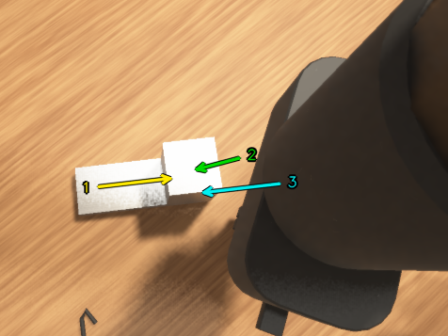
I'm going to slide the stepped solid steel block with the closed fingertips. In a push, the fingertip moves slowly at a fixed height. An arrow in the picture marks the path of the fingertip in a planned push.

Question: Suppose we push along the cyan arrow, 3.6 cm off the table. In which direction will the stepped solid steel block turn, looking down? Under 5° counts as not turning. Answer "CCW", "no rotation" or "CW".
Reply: CW
